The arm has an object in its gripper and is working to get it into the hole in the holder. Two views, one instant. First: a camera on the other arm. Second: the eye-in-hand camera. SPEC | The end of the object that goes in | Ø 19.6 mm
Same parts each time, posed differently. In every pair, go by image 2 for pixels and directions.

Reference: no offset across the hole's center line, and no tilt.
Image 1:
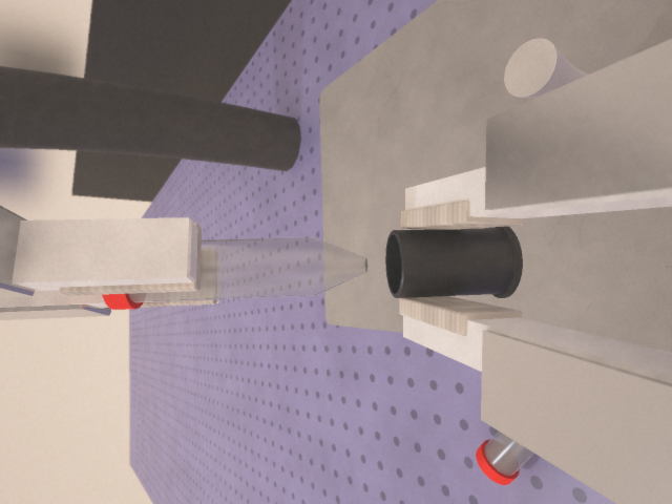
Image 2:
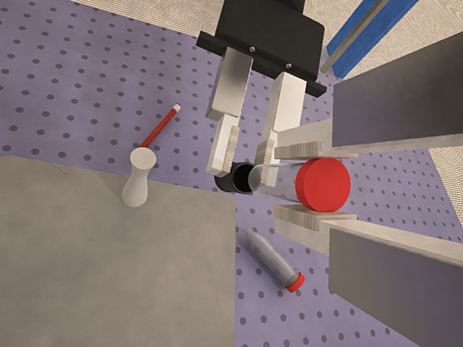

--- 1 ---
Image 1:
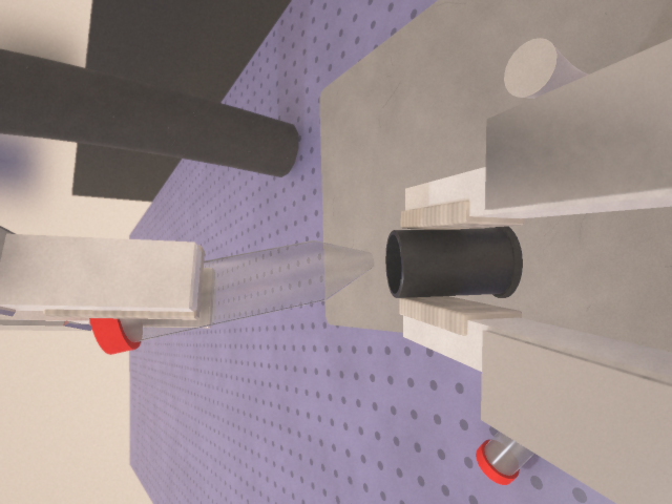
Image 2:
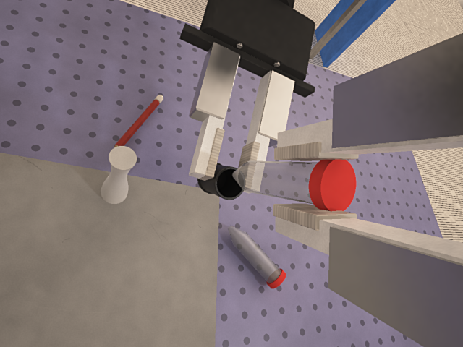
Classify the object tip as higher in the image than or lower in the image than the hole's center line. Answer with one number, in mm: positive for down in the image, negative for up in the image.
-6.5
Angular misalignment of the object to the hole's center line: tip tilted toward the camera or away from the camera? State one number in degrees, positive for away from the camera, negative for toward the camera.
-10
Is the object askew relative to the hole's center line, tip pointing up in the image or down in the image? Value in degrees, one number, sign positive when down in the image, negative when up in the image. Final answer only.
4
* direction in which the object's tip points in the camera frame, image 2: [-0.53, -0.05, 0.84]
